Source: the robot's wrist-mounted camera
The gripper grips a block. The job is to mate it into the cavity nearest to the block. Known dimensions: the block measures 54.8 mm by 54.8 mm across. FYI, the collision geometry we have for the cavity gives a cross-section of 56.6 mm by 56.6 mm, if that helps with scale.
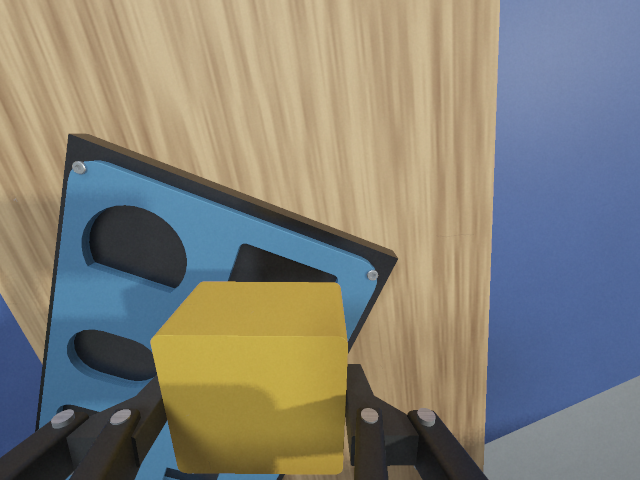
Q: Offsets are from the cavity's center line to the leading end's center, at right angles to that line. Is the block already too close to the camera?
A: Yes
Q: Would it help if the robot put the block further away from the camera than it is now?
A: Yes
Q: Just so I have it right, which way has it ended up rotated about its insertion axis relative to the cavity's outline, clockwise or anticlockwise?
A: Anticlockwise
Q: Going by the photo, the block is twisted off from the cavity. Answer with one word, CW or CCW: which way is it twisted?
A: CCW
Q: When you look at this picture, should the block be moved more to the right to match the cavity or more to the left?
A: left
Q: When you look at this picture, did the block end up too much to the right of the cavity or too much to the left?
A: right
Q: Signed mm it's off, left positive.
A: -3.3 mm
